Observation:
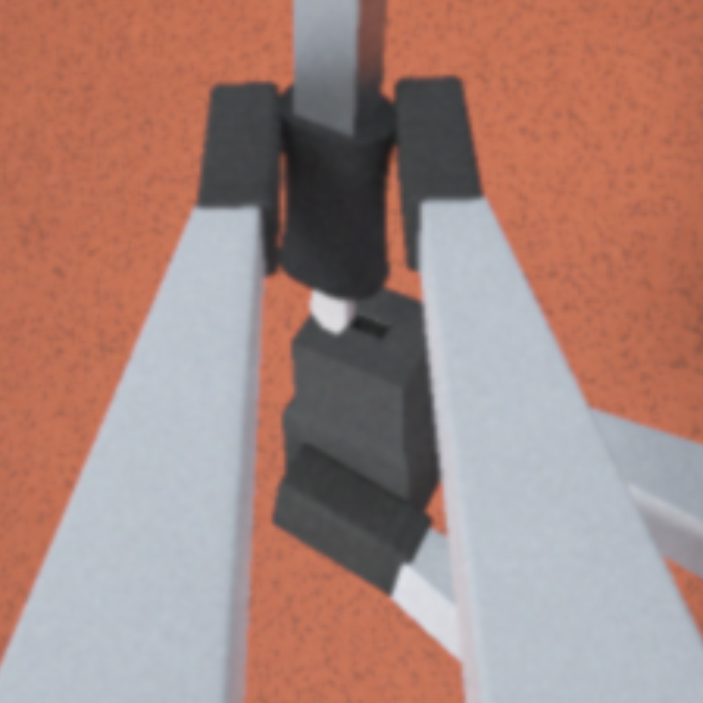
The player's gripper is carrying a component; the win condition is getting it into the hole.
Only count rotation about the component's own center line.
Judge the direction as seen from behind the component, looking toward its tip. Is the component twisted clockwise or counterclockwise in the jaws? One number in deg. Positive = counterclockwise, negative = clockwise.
-31

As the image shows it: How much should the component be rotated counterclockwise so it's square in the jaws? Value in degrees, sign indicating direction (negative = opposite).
31

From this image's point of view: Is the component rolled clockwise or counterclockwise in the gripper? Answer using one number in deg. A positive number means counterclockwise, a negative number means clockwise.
-31

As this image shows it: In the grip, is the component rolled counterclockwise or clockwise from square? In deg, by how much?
clockwise, 31°
